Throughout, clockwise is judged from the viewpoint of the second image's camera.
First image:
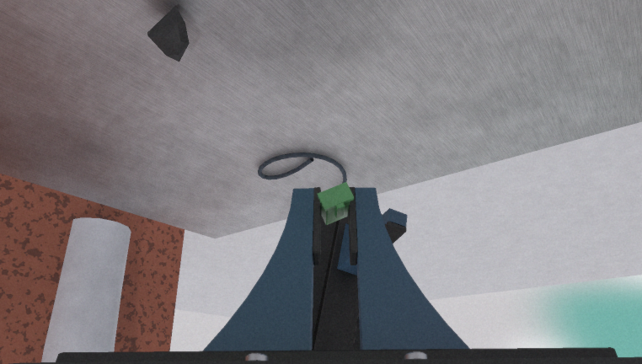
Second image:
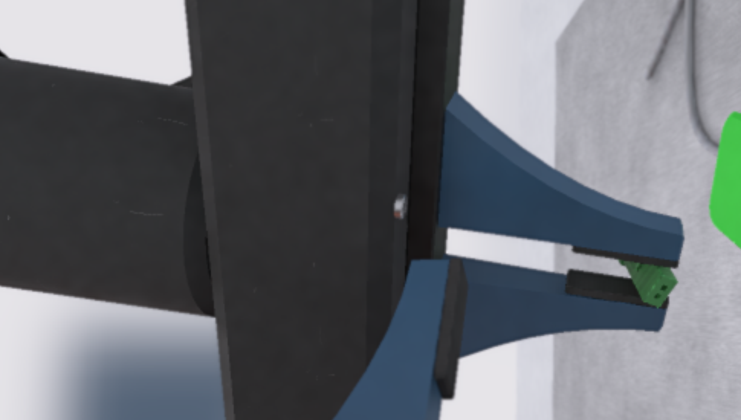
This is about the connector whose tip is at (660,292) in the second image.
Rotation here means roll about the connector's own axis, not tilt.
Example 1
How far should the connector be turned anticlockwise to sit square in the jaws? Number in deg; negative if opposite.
24

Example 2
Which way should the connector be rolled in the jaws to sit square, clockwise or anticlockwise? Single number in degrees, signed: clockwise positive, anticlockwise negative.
-24
